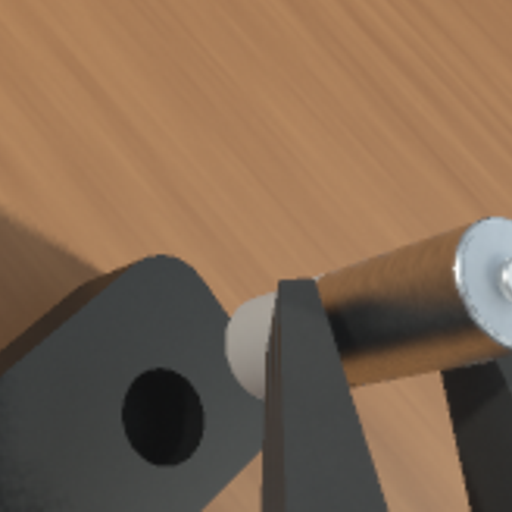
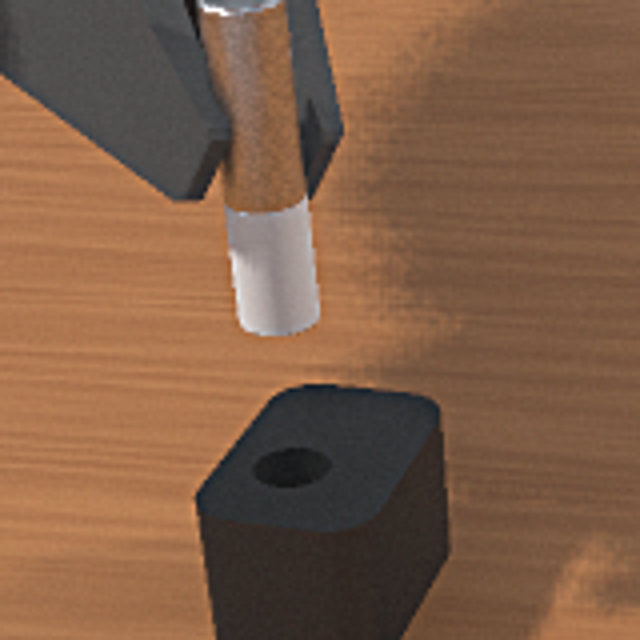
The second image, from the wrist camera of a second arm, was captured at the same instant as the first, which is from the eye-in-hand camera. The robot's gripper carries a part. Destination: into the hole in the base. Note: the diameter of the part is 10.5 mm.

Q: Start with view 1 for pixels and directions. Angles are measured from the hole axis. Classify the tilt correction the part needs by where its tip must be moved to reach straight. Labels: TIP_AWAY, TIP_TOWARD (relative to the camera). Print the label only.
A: TIP_AWAY
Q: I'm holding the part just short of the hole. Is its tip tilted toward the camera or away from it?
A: Toward the camera.
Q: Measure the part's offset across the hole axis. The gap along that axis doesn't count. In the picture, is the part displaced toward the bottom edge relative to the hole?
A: No
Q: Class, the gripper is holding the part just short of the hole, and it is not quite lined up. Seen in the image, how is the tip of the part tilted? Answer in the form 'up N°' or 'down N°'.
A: down 2°
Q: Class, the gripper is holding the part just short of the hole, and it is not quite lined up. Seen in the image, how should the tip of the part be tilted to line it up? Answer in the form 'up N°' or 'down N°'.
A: up 2°
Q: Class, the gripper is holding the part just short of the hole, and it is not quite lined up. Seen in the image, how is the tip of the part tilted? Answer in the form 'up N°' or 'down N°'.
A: down 2°
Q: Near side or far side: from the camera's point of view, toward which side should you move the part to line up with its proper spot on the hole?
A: Near side
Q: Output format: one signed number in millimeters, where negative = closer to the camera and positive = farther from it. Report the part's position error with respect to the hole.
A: 3.1
